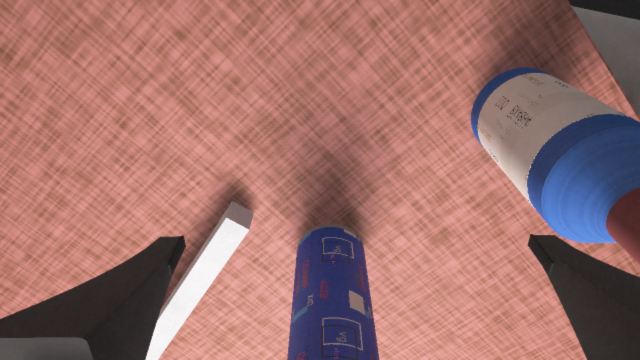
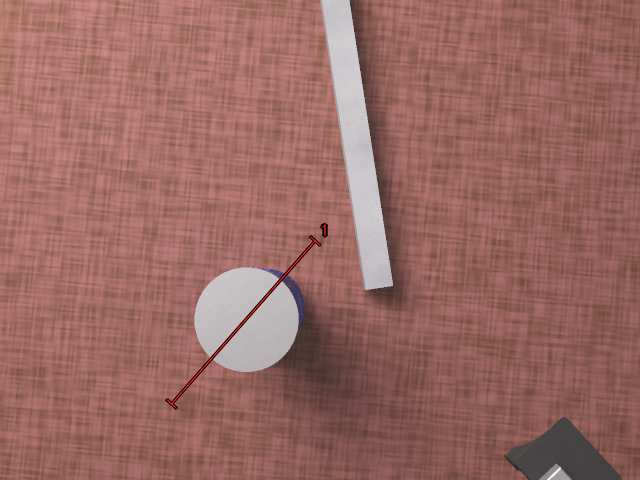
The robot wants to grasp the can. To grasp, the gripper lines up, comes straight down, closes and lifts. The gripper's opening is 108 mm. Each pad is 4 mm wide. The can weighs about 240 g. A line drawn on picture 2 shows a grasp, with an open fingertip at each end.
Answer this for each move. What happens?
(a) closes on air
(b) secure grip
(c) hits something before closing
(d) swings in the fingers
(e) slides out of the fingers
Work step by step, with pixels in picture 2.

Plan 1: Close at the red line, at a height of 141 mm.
Open fingertips: [171, 403] and [315, 240]
Way in: clear.
Between the pads: nothing. They close 7 mm short of it.
Answer: a
